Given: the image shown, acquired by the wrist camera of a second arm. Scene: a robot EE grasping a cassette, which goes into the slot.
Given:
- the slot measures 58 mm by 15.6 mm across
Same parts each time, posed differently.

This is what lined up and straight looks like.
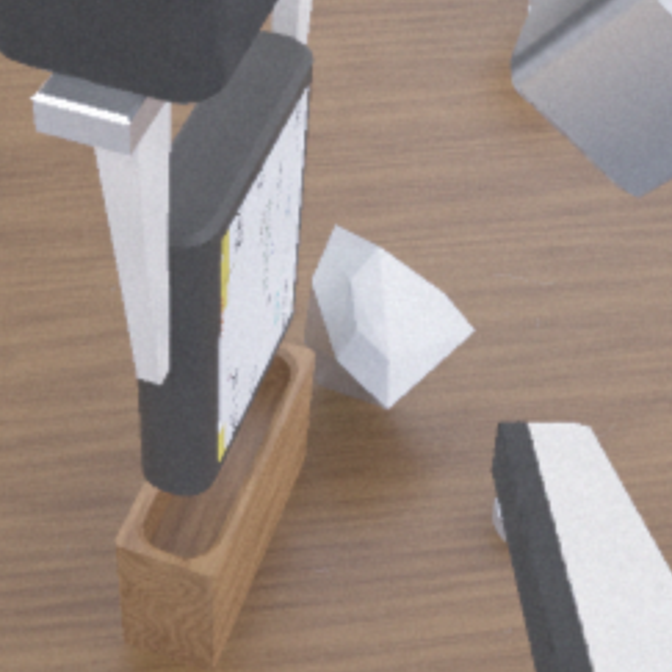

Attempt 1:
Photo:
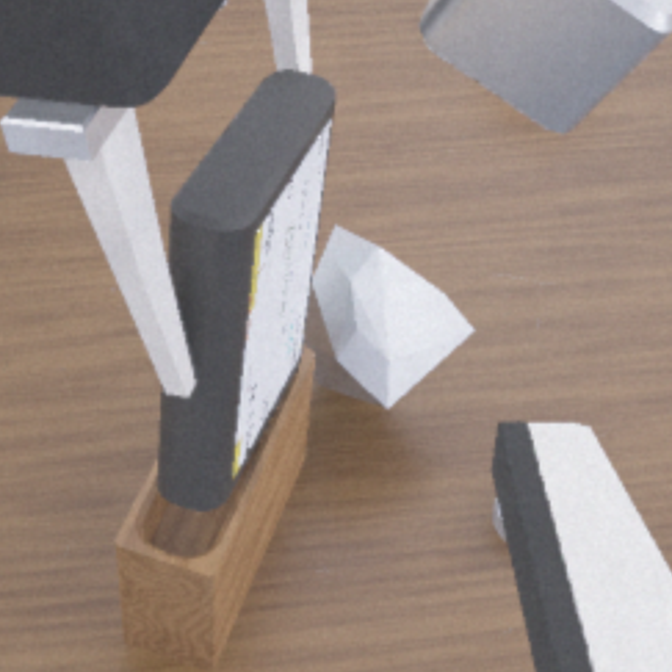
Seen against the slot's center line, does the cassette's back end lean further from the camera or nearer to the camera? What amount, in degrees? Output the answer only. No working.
9° further
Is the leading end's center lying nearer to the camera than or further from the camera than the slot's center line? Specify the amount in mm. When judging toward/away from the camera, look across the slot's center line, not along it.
1 mm further
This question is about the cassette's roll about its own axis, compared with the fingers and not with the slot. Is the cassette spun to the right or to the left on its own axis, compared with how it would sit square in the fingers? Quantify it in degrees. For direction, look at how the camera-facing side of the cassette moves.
0°
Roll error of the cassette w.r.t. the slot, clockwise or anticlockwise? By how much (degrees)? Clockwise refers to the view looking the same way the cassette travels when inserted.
0°
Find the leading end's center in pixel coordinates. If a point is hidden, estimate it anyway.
[232, 421]
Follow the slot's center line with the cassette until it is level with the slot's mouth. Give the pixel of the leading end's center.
[232, 438]
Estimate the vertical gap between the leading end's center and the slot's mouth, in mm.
6

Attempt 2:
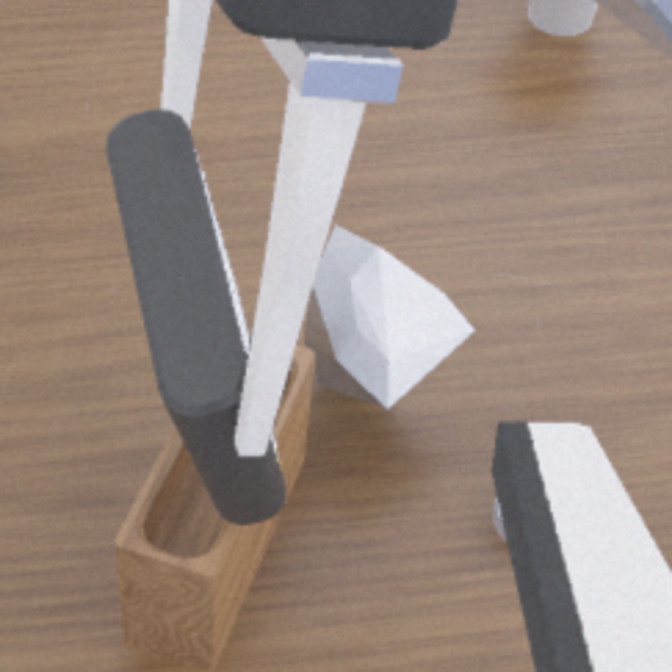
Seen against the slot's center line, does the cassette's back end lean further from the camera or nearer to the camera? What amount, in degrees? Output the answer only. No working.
19° nearer
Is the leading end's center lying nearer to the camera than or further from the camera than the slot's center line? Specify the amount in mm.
4 mm further
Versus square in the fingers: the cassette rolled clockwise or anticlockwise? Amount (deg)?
7° clockwise
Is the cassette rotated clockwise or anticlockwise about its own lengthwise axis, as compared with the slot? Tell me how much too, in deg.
32° anticlockwise
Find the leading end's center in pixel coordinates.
[227, 396]
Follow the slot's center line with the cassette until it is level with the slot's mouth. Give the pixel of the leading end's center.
[226, 426]
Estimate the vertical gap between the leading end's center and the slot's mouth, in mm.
10

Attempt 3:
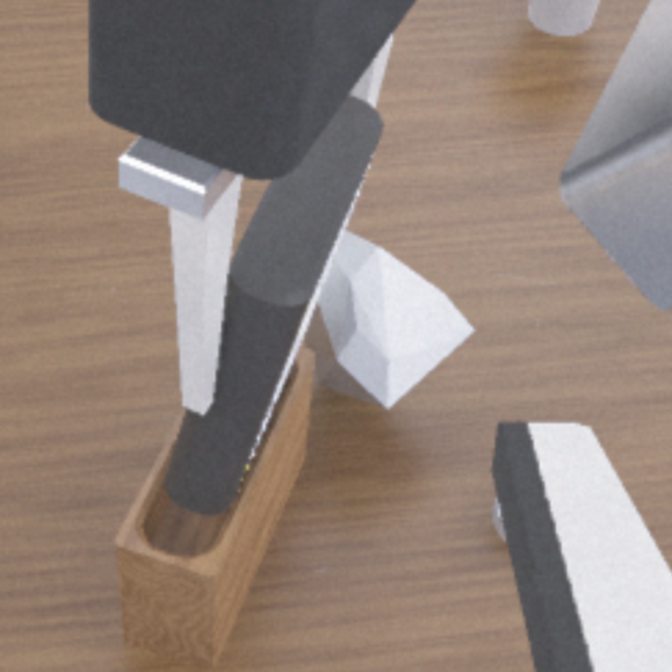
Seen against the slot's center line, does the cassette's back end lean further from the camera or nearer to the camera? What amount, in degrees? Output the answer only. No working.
2° nearer
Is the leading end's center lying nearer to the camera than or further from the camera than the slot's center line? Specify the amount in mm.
6 mm further
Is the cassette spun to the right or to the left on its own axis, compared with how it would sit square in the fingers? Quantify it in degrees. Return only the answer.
7° right
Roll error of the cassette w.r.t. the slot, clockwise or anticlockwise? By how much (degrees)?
2° anticlockwise
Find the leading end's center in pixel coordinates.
[234, 411]
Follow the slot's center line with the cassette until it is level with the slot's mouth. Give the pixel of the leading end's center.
[234, 419]
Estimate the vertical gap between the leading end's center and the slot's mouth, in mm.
3

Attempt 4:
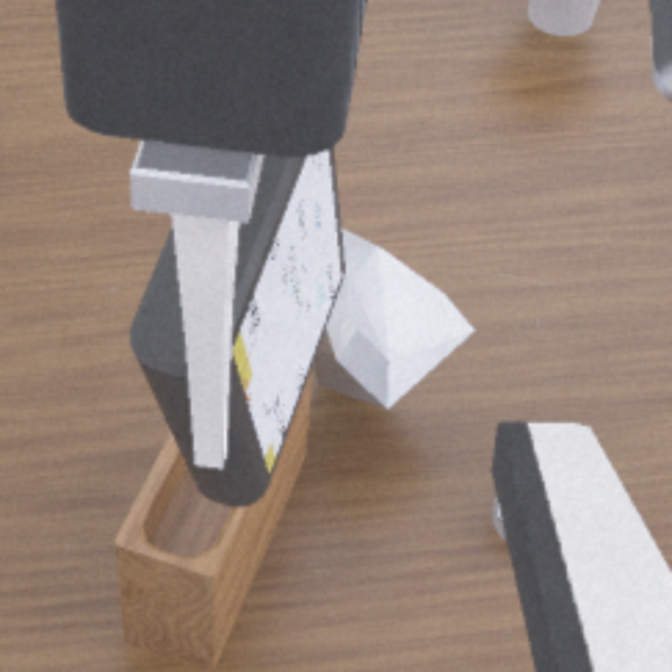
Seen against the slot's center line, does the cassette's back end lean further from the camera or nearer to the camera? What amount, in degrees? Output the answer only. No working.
19° nearer
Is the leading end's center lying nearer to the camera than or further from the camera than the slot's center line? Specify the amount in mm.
4 mm nearer
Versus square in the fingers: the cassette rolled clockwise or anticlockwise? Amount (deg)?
12° clockwise
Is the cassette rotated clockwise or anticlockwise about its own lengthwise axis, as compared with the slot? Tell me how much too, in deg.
0°
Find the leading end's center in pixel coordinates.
[272, 371]
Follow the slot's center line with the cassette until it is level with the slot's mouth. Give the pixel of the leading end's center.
[266, 460]
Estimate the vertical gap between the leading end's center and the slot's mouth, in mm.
29

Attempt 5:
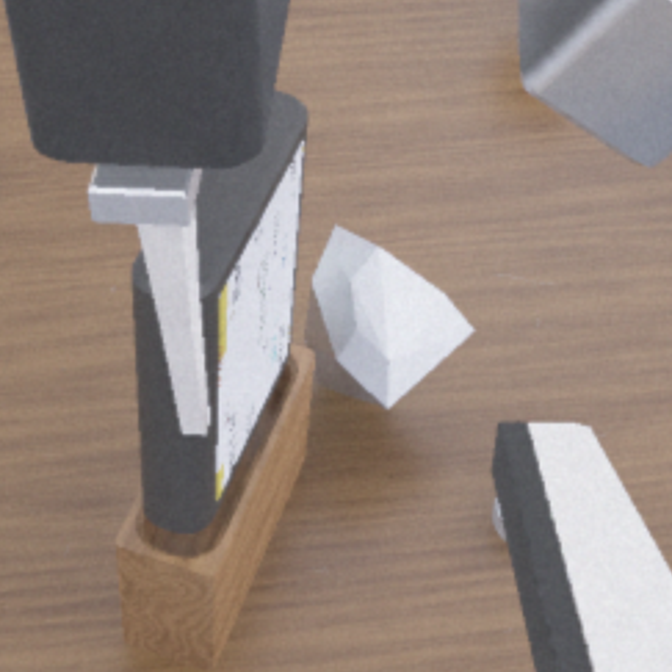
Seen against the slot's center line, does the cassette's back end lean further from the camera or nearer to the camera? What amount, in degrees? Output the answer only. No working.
0°
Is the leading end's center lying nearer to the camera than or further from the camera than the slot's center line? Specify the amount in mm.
0 mm
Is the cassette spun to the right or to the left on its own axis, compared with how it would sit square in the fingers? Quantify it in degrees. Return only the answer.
13° left
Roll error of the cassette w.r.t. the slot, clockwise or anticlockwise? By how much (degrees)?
0°
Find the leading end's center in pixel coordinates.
[219, 428]
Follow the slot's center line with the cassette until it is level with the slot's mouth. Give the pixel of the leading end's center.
[219, 442]
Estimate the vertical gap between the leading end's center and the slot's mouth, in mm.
5

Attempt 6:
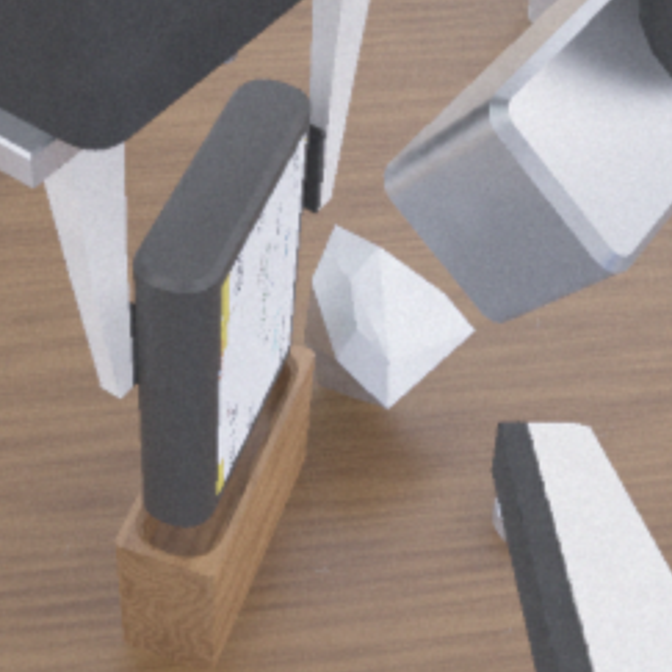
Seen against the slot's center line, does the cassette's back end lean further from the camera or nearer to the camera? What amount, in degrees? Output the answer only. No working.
0°
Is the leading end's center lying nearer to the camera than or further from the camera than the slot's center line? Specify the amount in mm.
0 mm
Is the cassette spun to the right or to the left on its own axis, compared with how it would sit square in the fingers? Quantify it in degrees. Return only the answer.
16° right
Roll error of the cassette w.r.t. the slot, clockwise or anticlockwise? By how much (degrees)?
0°
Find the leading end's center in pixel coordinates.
[220, 421]
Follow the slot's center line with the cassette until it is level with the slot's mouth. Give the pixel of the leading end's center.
[220, 441]
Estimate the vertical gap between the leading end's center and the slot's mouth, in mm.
7

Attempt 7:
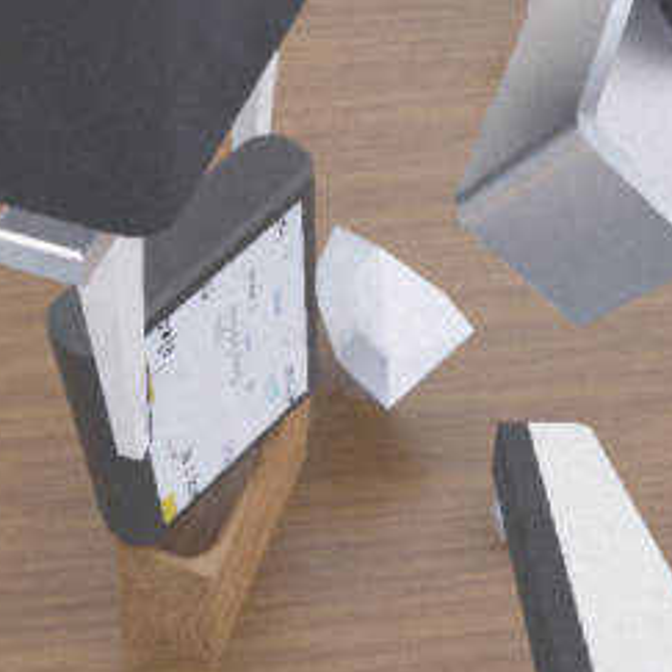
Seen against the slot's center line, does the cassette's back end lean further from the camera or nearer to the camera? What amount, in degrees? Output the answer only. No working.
6° nearer
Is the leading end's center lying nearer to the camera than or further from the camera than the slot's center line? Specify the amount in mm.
5 mm nearer
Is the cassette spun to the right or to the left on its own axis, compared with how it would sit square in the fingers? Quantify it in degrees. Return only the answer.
22° left
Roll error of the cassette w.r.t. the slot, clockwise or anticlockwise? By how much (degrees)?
22° clockwise
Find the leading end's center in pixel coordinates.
[214, 446]
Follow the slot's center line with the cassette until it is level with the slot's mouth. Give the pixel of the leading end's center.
[213, 460]
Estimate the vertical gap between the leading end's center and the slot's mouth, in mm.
5
